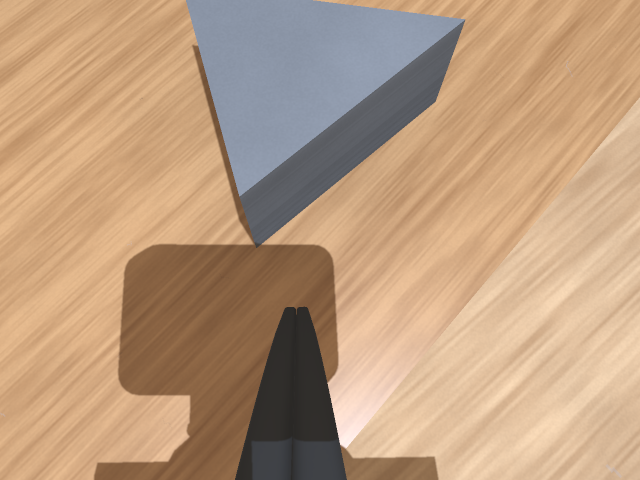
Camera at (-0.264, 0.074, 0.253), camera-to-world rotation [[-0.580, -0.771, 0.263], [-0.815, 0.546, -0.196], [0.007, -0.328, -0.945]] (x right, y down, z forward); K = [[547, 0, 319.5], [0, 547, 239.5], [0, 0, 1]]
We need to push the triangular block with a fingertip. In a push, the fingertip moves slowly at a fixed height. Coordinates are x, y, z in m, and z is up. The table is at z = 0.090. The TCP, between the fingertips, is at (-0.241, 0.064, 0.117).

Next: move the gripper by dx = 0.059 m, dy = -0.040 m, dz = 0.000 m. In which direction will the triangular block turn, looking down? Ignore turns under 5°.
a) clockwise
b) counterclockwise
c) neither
a

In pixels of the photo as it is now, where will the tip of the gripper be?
(296, 84)

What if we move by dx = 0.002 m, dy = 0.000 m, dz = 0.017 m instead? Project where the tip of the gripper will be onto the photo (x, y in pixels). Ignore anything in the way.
(289, 306)

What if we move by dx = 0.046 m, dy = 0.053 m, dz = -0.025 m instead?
(63, 319)

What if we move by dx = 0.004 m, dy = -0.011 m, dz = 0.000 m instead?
(322, 289)
